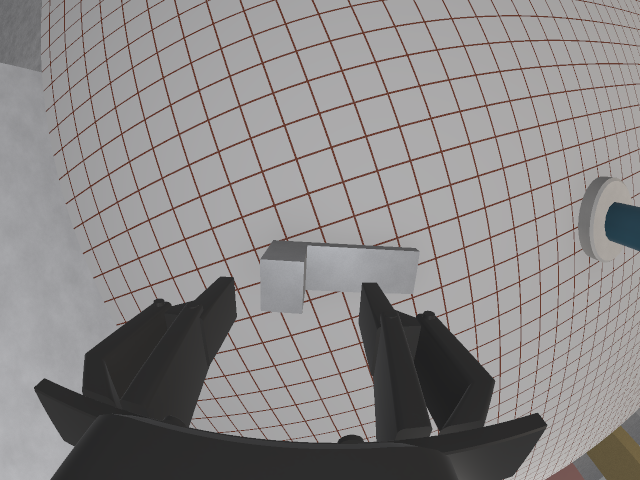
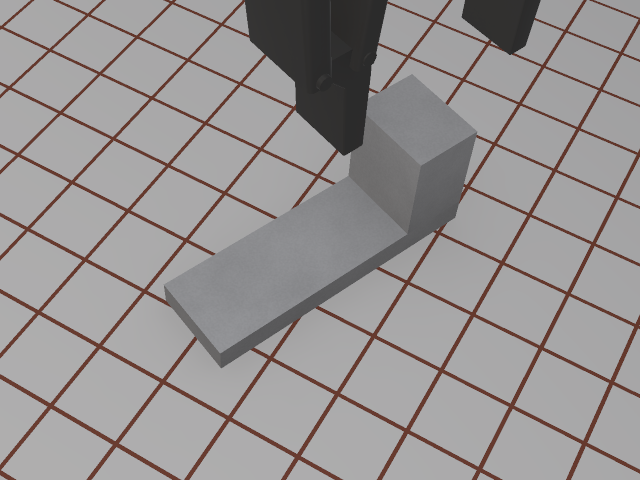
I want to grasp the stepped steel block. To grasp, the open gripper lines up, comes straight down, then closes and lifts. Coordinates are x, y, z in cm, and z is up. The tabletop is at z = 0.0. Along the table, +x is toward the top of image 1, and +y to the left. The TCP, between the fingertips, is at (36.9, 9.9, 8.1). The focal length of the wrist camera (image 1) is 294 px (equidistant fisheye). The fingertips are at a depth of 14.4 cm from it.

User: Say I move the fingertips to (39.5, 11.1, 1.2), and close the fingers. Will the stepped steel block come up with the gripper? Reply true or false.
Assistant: false
